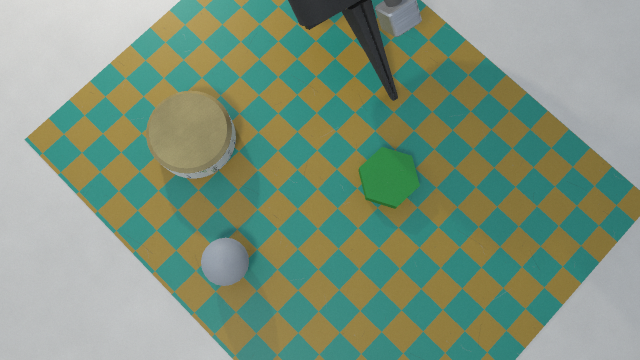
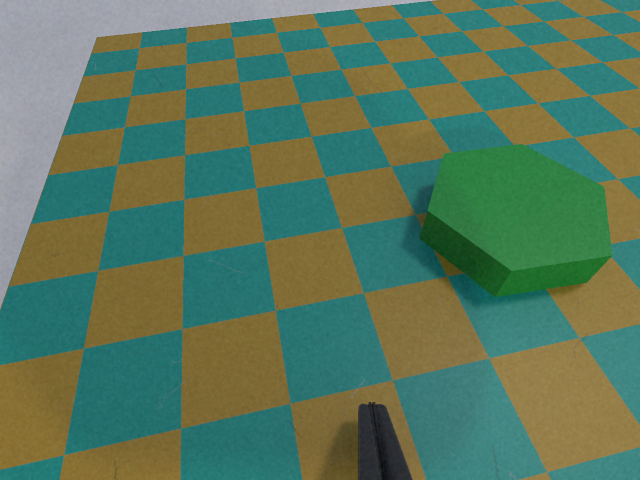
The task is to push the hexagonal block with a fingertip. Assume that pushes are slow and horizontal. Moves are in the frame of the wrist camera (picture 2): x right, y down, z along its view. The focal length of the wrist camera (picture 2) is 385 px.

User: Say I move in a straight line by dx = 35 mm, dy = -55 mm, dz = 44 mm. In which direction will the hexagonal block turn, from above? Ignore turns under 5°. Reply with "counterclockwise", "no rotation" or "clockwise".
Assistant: clockwise
